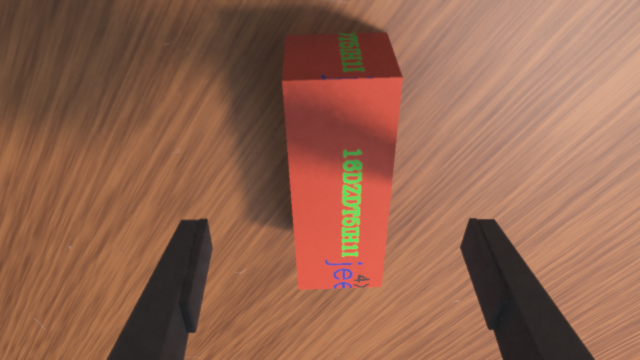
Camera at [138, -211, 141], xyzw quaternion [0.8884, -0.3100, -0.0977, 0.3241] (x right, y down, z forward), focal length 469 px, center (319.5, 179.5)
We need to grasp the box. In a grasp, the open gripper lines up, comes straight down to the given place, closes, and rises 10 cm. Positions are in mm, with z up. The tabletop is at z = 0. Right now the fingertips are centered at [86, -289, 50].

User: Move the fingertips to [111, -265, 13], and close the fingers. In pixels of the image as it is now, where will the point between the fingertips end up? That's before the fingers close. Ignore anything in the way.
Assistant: [350, 54]

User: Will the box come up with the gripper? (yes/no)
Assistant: yes

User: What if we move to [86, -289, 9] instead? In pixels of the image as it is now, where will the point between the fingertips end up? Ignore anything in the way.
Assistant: [331, 146]

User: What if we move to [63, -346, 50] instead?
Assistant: [380, 346]
